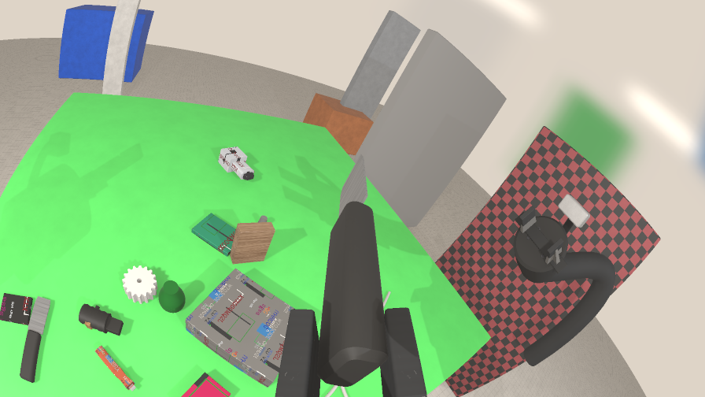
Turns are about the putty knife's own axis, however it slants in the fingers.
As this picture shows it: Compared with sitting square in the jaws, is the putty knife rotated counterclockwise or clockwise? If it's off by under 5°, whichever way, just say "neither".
clockwise
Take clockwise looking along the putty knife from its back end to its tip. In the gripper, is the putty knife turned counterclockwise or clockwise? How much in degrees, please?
clockwise, 26.8°
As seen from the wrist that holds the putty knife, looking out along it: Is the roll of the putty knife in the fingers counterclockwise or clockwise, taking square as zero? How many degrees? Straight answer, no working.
clockwise, 26.8°
